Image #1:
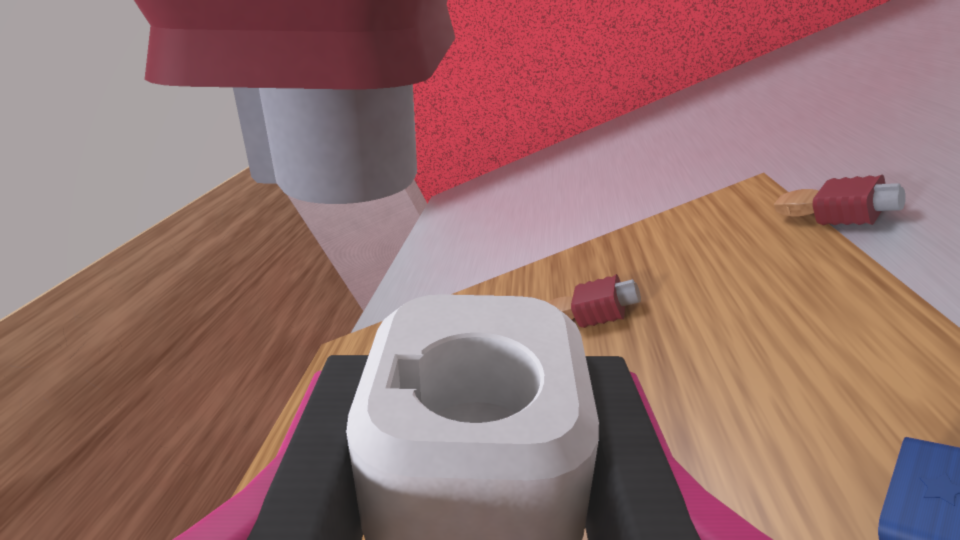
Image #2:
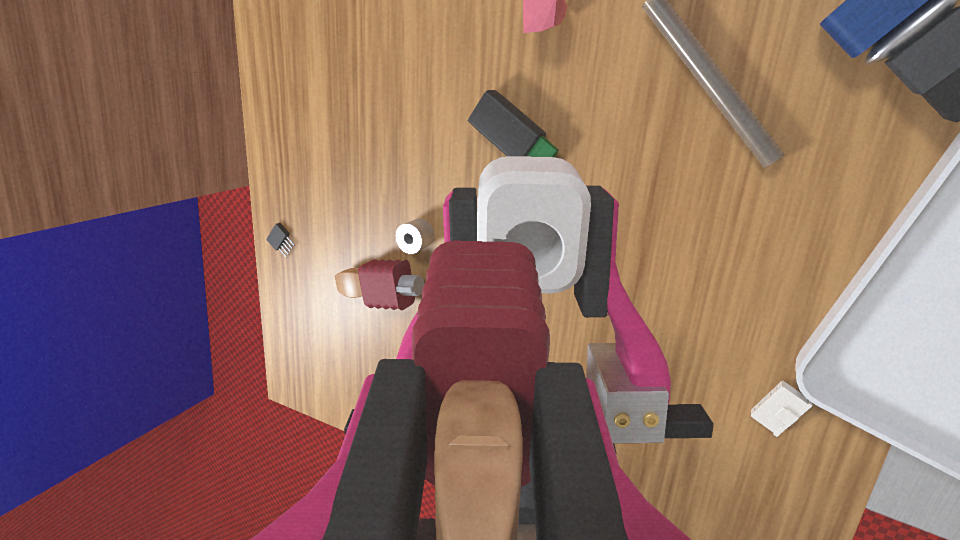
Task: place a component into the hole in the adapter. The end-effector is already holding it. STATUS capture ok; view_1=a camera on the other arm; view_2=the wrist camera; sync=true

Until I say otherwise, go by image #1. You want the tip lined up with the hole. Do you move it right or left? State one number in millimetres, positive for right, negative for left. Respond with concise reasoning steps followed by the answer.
Tip at [348, 178], hole at [476, 372]
Gap along the axis ≈ 23.9 mm
Pushed straight in, it lands at [371, 368]
Its miss has a component of 104.6 px left
Scale that way ≈ 8.44 px/mm
Offset = 104.6 / 8.44 = 12.4 mm
Answer: 12.4
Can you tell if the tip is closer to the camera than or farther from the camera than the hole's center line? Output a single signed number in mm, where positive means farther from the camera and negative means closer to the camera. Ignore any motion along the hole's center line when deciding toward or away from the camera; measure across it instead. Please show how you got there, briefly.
Image #1: tip at [348, 178], hole at [476, 372]
Image #2: tip at [482, 289], hole at [532, 250]
Let g be the gap along the axis, d the offset away from image #1's camera, and s the offset to the right in image #1
s ≈ -12.4 mm
In image #1 it looks 18.8 mm out along the axis: 0.76 g + 0.64 d + 0.08 s = 18.8
In image #2 it looks 6.2 mm out along the axis: 0.38 g - 0.92 d + 0.07 s = 6.2
Solving: g = 24.1 mm, d = 2.3 mm
Answer: 2.3
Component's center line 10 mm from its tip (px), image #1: [336, 73]
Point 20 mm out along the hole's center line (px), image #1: [476, 219]
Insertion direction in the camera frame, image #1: [-0.01, 0.87, 0.49]
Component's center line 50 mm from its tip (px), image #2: [478, 459]
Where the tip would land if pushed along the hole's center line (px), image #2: [483, 248]
